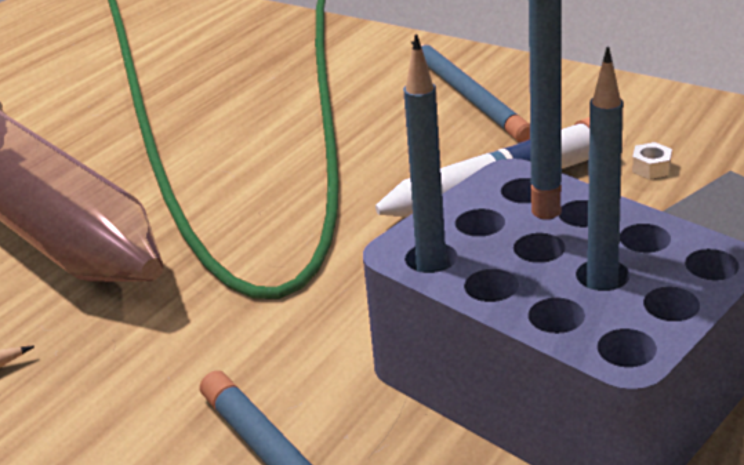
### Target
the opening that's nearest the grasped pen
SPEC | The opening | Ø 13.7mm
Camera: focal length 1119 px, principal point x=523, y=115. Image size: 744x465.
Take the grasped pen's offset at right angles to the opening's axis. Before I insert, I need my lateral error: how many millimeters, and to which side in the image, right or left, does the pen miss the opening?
2 mm, right

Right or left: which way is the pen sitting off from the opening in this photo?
right

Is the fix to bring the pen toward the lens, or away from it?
Toward the lens, 4 mm.

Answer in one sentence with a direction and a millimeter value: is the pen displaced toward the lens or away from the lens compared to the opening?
It is displaced 4 mm away from the lens.
